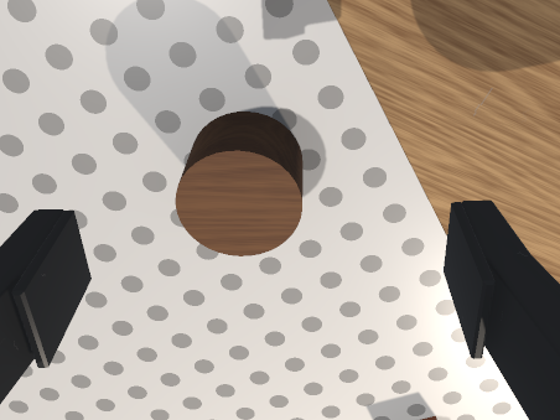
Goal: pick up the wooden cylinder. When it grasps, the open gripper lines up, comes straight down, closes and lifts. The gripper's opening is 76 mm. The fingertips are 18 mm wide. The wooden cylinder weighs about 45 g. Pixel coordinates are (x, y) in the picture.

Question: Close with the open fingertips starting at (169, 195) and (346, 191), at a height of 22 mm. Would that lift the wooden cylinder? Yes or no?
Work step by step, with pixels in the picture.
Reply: Way in: clear.
The fingers overlap it by 14 mm from their tips.
Width at the pads: 50 mm
Once gripped, the pads press on it head-on.
Weight: about 45 g
Center of mass: (243, 182), 3 mm horizontally from the middle of where it's gripped
The pads can hold that.
Answer: Yes
